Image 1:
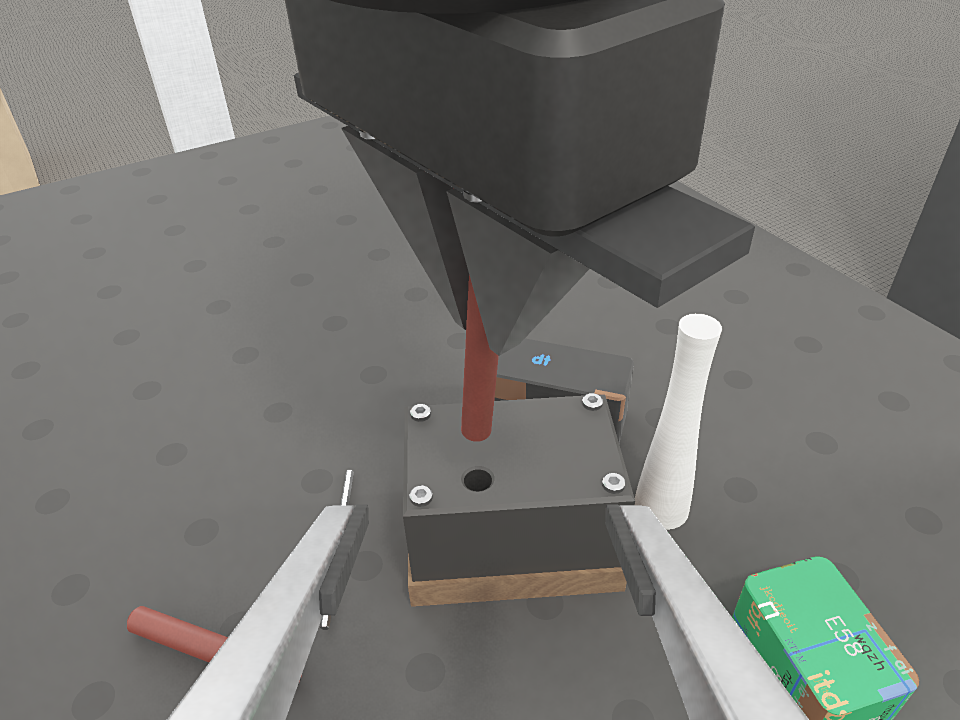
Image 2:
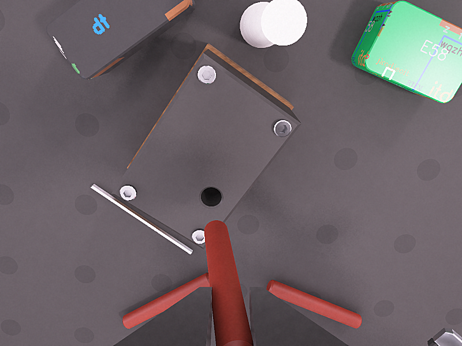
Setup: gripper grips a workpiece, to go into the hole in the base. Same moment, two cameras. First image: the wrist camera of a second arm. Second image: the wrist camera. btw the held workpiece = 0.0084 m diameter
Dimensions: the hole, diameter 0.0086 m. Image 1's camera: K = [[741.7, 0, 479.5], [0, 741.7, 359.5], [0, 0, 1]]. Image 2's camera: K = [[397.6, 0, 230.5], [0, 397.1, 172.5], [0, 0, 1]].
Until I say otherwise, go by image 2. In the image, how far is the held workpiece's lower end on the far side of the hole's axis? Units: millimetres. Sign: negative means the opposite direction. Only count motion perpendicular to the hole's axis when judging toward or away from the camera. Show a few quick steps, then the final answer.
Image 2: tip at (215, 229), hole at (211, 197)
Image 1: tip at (476, 431), hole at (477, 478)
Let g be the gap along the axis, d the offset away from image 2's camera, and s the offset to the right in image 2
s ≈ 2.9 mm
In image 2 it looks 11.1 mm out along the axis: 0.4 g + 0.92 d - 0.02 s = 11.1
In image 1 it looks 12.9 mm out along the axis: 0.65 g - 0.39 d - 0.65 s = 12.9
Solving: g = 23.8 mm, d = 1.8 mm
So: 1.8
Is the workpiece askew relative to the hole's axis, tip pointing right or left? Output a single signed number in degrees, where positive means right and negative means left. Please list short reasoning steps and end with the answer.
Tip at (215, 229)
50 mm back along its center line: (231, 326)
If it were straight, that would be at (208, 328)
The difference has a component of 23.4 px right
At about 4.18 px/mm, that's 23.4 / 4.18 = 5.6 mm
Its tail end leans asin(5.6 / 50) = 6° that way, so its tip points left
So: -6
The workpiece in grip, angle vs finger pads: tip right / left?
Left
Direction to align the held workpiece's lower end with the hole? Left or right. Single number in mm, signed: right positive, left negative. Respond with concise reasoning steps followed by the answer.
Tip at (215, 229), hole at (211, 197)
Gap along the axis ≈ 24.0 mm
Pushed straight in, it lands at (217, 202)
Its miss has a component of 7.1 px right
Scale that way ≈ 2.42 px/mm
Offset = 7.1 / 2.42 = 2.9 mm
So: -2.9
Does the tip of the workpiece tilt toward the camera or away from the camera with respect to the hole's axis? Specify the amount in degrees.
Away, 1 degree
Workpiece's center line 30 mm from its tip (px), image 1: (481, 356)
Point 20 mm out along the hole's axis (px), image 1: (476, 432)
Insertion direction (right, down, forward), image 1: [0.02, 0.76, 0.65]
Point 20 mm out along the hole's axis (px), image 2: (208, 219)
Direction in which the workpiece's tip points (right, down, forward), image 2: [-0.11, -0.33, 0.94]
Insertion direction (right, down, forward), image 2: [0.00, -0.34, 0.94]
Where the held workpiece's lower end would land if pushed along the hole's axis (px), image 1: (478, 487)
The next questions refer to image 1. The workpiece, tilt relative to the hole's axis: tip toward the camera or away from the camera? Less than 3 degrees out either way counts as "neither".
Away
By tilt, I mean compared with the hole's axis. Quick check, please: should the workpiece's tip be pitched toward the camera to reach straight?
Yes
